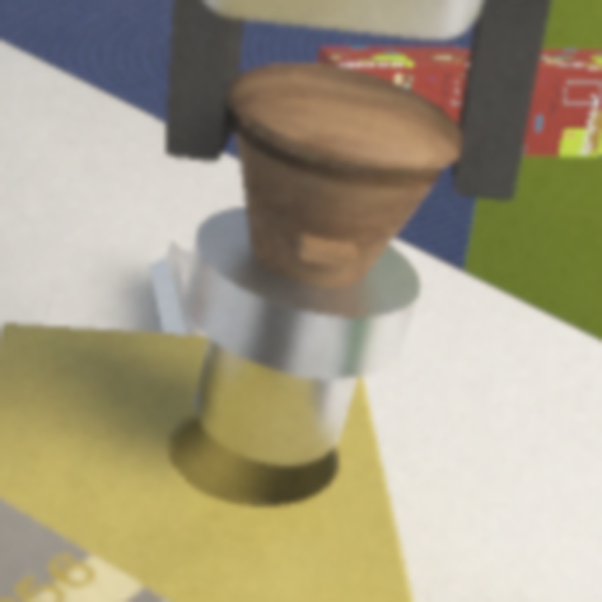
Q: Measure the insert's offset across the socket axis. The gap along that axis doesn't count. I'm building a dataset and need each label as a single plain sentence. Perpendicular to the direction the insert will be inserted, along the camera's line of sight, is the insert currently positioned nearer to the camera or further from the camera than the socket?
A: It is positioned nearer to the camera.
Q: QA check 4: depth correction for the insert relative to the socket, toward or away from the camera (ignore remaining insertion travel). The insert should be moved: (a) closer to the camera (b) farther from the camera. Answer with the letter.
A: b
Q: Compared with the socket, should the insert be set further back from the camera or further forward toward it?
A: Further back
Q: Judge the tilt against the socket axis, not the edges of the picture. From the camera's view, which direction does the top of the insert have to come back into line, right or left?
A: Left
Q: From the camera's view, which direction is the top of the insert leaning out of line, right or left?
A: Right
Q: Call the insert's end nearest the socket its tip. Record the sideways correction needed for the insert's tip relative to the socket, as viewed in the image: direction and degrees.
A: Right, 7°
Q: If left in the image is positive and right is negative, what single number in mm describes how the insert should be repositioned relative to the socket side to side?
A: +2 mm
